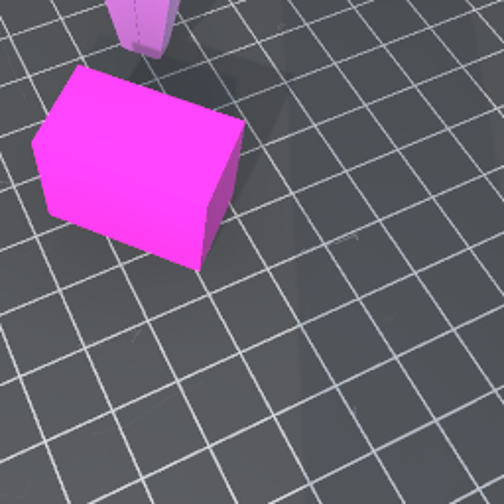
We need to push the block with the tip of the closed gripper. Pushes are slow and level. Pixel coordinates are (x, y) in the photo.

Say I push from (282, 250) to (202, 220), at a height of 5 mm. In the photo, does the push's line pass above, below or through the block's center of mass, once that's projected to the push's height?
Through it

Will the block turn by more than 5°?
No
